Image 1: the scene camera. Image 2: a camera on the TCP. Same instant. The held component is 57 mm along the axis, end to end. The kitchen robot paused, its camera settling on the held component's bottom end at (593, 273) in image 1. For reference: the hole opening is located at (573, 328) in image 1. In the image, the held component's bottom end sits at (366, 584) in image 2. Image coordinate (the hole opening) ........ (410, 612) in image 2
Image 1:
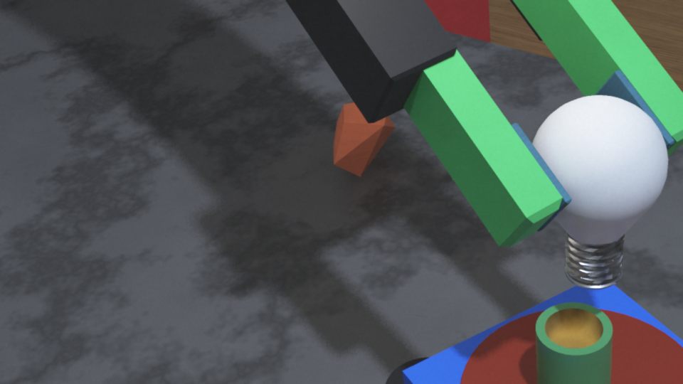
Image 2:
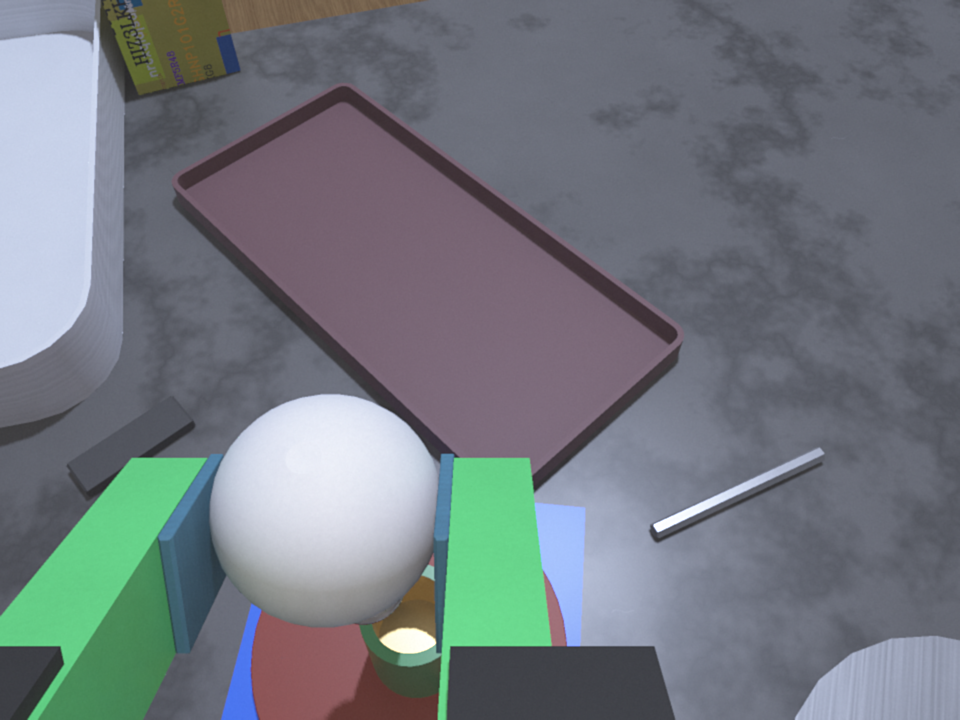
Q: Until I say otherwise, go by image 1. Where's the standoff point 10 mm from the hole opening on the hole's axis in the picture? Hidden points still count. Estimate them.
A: (574, 303)

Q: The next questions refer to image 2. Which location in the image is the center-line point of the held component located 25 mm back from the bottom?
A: (344, 539)

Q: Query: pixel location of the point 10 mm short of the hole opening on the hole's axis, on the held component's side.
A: (407, 597)

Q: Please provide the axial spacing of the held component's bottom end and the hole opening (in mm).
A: 17.6

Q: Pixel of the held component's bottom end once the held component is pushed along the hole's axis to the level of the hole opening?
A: (375, 612)

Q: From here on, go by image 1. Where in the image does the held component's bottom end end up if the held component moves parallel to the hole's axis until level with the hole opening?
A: (592, 316)

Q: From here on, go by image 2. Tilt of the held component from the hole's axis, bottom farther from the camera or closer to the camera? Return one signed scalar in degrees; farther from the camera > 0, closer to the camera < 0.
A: +1

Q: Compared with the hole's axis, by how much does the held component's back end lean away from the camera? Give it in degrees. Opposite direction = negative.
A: -1

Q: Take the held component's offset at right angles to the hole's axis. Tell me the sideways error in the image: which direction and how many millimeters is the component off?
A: Left, 7.4 mm

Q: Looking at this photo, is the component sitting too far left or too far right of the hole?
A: It's sitting too far left.

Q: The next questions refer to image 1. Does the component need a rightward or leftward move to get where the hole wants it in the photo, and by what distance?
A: Leftward, 5.4 mm

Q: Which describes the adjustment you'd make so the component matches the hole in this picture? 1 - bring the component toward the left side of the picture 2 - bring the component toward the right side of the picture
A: 1
